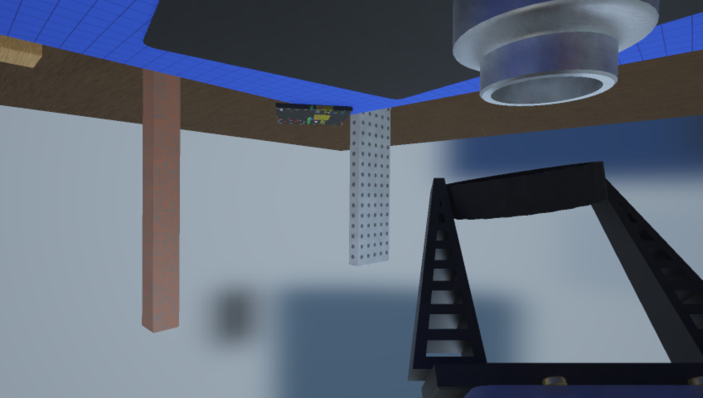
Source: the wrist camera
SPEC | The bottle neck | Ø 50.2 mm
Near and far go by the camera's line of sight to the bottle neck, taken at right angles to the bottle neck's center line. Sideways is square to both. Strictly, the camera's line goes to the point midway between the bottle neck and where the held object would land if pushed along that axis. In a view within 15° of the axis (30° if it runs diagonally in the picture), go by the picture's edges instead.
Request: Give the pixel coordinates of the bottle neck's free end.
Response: (543, 92)
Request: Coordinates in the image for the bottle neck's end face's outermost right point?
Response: (613, 85)
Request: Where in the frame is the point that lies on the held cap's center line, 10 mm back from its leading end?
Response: (518, 199)
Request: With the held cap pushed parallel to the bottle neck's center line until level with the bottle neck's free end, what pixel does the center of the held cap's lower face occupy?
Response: (515, 83)
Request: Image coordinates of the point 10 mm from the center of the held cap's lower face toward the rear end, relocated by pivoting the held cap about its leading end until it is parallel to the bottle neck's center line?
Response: (513, 200)
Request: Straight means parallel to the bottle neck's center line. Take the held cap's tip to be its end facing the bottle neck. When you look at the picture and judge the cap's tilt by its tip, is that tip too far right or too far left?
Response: The tip is too far left.
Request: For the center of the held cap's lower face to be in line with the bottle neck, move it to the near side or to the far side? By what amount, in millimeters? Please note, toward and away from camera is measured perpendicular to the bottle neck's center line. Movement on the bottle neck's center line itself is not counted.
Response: 17.3 mm to the far side
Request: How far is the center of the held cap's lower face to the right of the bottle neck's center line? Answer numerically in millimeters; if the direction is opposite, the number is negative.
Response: -10.0
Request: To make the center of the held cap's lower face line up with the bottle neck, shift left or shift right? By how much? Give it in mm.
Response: 10.0 mm right
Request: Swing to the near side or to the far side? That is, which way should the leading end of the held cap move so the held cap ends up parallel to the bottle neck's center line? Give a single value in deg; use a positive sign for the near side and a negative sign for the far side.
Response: -5
